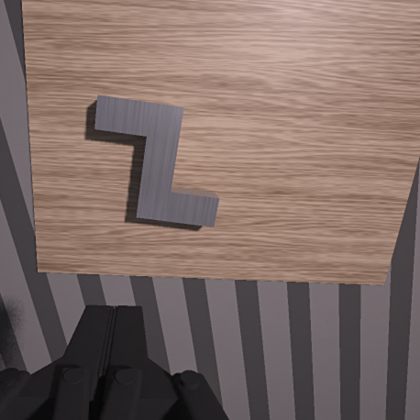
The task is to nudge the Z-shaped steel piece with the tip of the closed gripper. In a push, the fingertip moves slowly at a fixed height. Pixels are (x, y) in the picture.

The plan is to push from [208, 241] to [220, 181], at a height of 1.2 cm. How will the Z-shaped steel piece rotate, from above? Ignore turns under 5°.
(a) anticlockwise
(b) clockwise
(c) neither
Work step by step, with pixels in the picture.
In the picture, it goes mostly up.
The center of mass is at [158, 162].
The push's line passes right of the center of mass.
Pushing up, right of the center of mass, turns it counterclockwise.
Answer: a
